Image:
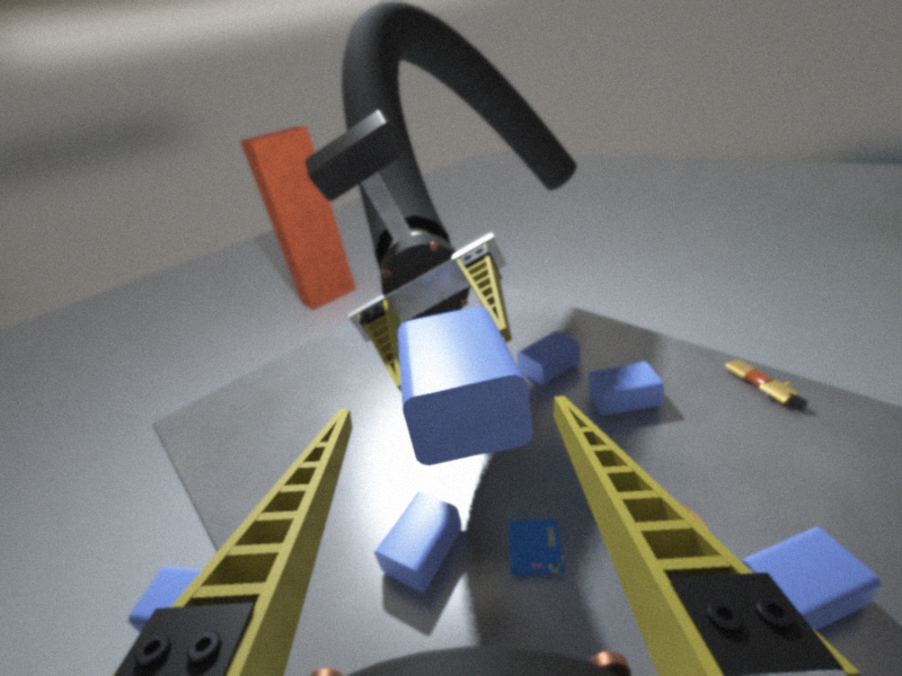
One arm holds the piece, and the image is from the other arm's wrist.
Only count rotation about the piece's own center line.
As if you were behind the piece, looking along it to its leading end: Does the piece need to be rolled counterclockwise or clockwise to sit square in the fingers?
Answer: clockwise

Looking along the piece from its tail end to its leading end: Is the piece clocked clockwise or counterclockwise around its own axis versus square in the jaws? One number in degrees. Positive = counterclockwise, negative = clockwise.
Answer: 18

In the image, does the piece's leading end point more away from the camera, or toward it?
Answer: toward

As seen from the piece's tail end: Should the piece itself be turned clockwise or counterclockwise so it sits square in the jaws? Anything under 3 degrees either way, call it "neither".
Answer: clockwise
